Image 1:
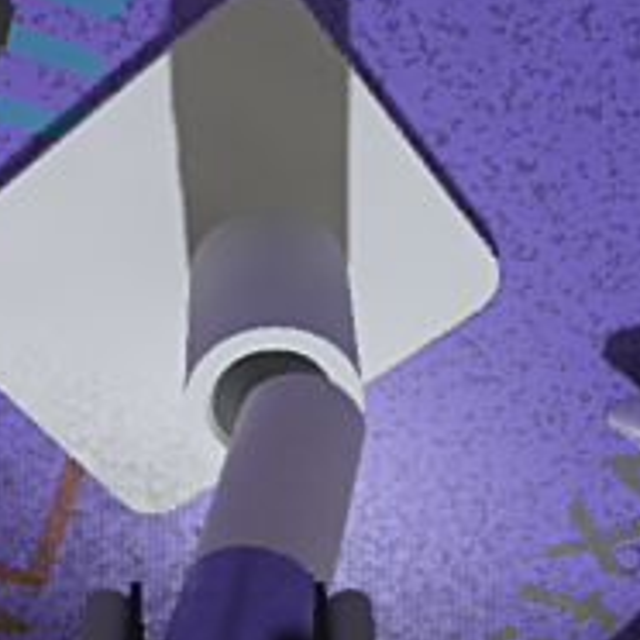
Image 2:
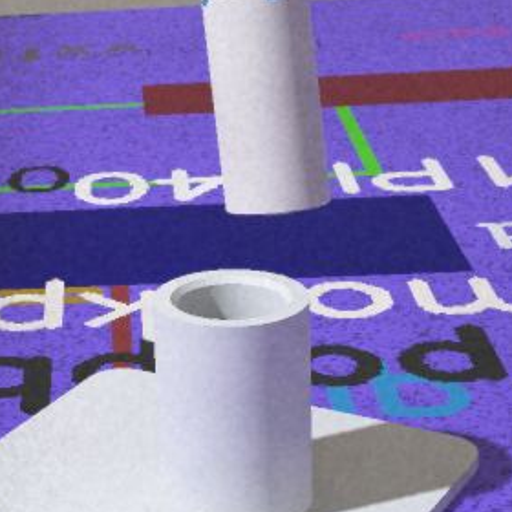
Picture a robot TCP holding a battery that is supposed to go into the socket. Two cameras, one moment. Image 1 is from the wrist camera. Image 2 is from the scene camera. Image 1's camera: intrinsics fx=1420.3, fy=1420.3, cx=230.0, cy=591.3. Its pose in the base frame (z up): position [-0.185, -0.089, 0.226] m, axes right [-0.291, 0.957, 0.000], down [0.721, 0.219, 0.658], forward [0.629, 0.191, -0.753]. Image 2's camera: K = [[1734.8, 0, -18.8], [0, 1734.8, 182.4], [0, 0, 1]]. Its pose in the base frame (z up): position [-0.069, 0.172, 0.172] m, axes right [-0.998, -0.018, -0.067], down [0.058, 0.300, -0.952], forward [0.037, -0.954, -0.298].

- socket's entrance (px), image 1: x=273, y=406
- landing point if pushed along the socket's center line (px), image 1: x=298, y=362
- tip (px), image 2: x=278, y=207
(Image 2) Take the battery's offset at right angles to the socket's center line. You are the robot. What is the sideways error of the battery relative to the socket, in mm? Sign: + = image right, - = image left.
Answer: +7 mm
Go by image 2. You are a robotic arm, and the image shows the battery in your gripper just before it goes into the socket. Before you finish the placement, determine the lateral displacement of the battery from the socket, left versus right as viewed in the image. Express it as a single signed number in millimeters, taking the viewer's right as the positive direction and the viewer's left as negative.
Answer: +7 mm
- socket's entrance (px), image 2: x=230, y=296
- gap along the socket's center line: 13 mm
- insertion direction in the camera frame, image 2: [0.07, 0.95, 0.30]
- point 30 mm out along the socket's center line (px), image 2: x=225, y=90
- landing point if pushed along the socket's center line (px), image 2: x=280, y=296
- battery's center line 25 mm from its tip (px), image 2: x=258, y=26
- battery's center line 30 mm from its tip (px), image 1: x=253, y=603
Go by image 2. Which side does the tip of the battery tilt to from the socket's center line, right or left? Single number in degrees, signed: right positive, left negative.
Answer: 5
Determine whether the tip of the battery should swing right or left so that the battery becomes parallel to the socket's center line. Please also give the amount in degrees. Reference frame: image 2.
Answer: left, 5°
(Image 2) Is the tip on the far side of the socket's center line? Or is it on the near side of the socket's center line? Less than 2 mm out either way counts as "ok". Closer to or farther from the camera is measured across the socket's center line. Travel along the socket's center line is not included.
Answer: ok
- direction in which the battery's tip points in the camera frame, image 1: [0.20, -0.66, 0.73]
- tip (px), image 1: x=303, y=425
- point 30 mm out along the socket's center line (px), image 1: x=280, y=565
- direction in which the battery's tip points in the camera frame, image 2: [0.13, 0.98, 0.12]
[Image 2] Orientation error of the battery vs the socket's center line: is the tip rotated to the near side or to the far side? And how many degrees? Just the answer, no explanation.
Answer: near side, 10°
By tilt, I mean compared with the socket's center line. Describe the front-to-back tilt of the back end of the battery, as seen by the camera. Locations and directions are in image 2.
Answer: Leaning away from the camera
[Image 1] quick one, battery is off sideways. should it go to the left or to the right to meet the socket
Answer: to the left
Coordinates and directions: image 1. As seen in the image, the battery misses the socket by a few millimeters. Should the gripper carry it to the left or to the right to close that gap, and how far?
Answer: To the left, 3 mm
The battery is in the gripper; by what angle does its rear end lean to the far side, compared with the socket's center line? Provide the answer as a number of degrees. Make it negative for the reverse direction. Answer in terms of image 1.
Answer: 0
